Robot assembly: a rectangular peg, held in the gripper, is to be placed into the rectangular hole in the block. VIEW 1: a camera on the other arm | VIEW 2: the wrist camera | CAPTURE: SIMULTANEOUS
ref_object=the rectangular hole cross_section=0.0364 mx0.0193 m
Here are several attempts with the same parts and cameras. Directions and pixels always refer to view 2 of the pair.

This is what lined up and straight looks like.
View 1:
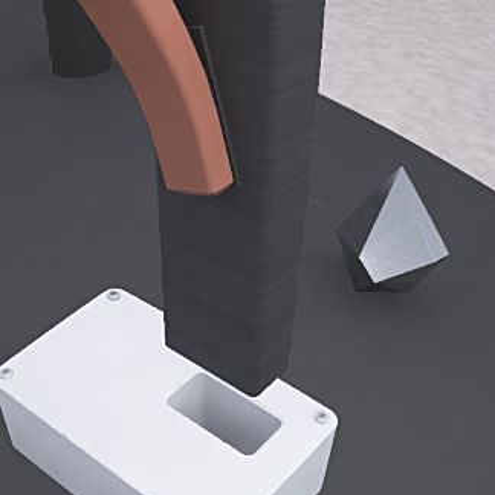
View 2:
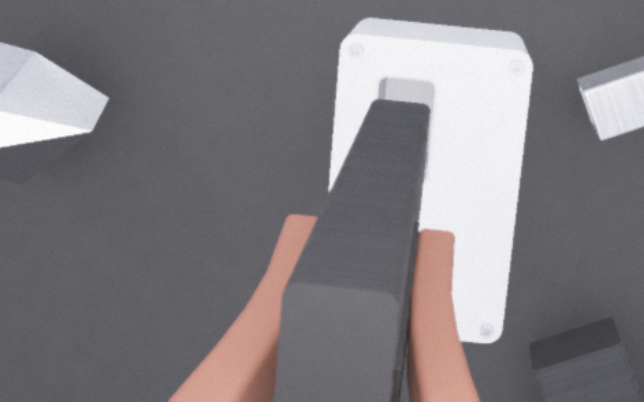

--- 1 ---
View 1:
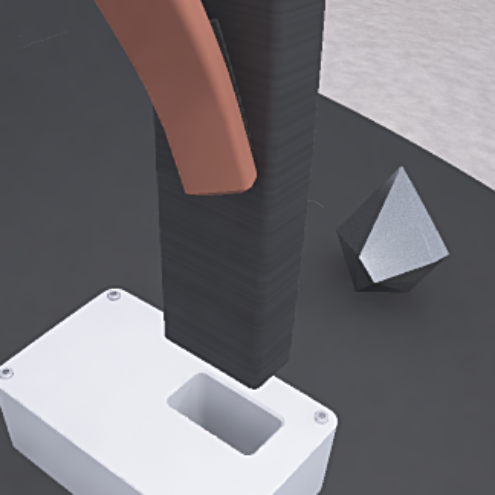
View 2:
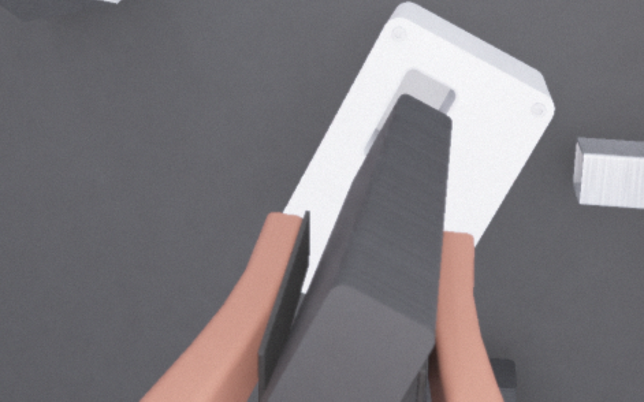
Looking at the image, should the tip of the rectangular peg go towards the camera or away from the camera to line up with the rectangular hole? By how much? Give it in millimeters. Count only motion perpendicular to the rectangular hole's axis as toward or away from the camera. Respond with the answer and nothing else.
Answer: 0 mm
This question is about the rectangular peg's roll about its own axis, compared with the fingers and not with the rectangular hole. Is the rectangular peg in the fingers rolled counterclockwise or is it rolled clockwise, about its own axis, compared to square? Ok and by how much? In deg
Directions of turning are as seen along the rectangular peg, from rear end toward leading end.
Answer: 23.2° clockwise

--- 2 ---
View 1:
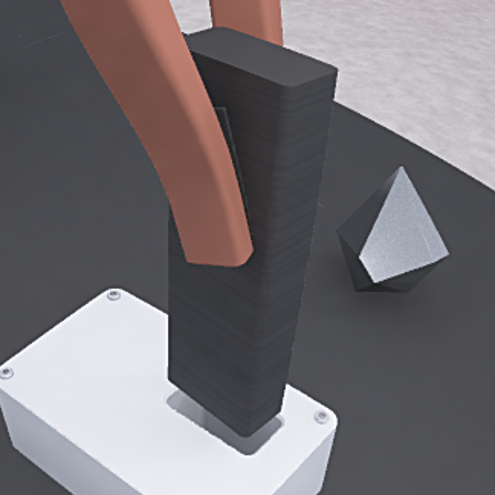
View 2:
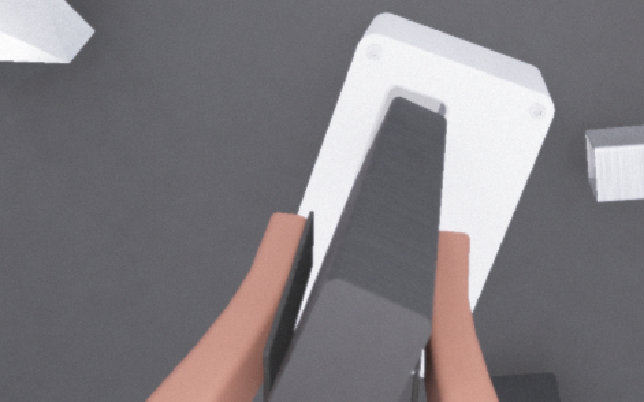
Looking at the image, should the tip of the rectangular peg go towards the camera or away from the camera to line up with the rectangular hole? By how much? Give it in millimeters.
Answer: 0 mm
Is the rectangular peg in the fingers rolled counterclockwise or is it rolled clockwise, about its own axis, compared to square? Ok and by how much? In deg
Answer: 19.2° clockwise

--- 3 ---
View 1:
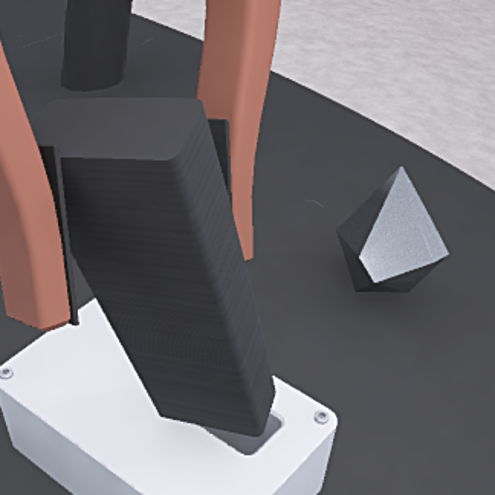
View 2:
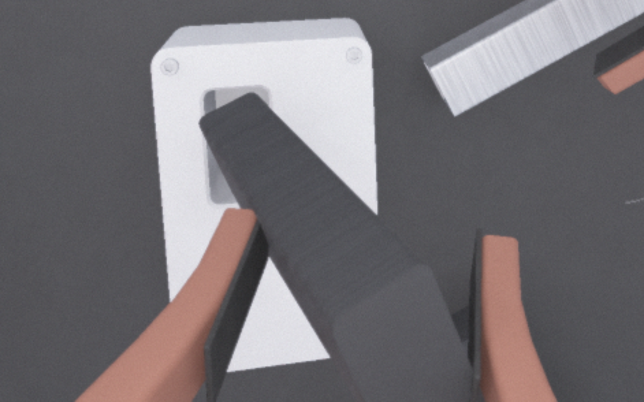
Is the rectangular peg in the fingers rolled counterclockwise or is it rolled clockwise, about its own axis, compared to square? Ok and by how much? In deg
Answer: 27.2° counterclockwise
